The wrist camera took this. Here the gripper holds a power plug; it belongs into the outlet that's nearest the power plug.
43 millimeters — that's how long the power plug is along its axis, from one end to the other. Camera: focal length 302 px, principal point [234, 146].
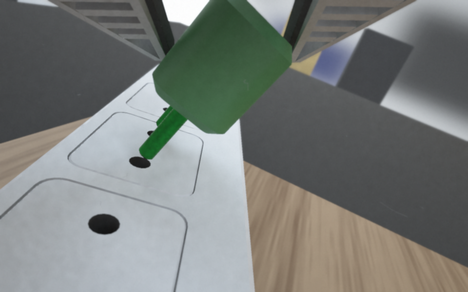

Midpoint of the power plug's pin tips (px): [153, 139]
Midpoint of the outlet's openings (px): [148, 147]
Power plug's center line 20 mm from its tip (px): [198, 88]
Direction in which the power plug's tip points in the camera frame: [-0.67, 0.67, 0.32]
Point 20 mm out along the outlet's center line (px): [166, 83]
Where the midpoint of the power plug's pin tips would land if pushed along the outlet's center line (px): [150, 149]
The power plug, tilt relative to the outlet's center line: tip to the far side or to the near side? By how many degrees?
3.6° to the far side
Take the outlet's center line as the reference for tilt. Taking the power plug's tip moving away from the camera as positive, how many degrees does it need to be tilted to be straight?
-3.6°
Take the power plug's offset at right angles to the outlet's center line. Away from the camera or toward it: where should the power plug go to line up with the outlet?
Away from it
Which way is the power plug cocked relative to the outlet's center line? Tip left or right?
Left
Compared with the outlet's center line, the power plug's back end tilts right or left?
Right
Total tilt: 21.8°
